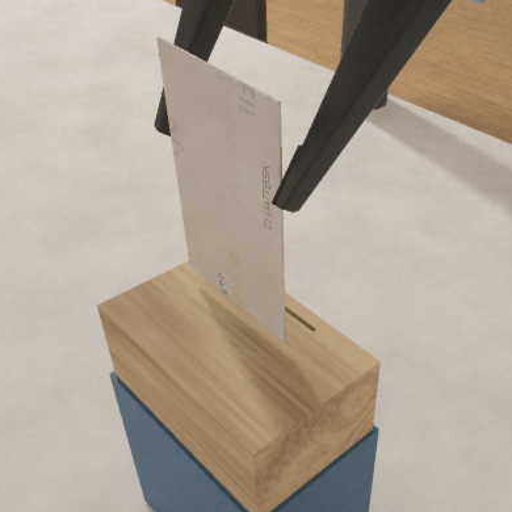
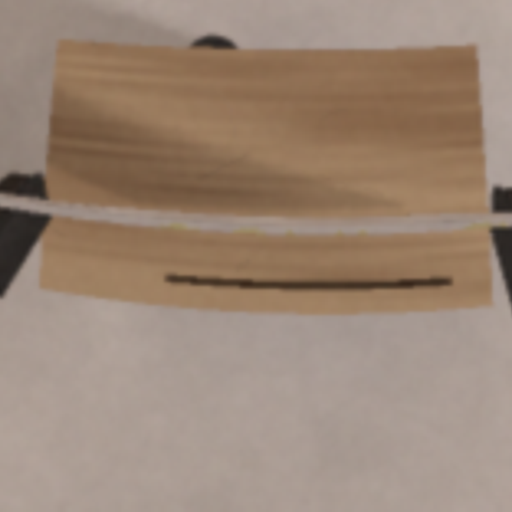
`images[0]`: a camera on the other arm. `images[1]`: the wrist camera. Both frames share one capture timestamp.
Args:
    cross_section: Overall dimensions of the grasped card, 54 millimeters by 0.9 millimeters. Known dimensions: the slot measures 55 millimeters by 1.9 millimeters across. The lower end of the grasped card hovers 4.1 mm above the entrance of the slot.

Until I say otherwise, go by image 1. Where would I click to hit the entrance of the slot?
[264, 293]
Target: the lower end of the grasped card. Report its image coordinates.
[235, 301]
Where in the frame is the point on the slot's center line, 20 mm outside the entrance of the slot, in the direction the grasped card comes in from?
[262, 250]
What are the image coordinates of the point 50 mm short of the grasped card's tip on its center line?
[224, 181]
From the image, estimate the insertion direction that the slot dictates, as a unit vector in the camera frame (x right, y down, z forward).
[-0.05, 0.76, 0.65]
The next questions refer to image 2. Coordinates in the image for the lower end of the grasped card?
[304, 219]
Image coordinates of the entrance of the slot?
[306, 285]
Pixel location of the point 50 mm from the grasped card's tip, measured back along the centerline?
[268, 222]
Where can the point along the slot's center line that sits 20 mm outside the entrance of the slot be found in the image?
[298, 298]
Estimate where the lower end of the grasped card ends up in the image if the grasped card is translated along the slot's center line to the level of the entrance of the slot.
[305, 219]
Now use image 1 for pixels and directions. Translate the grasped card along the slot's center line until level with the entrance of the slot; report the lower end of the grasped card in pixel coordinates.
[235, 309]
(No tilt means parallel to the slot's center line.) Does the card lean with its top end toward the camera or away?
toward
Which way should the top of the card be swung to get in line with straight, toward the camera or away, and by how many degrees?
Away from the camera, 2°
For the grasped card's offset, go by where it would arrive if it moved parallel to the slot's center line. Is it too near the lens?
Yes
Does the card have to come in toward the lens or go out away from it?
out
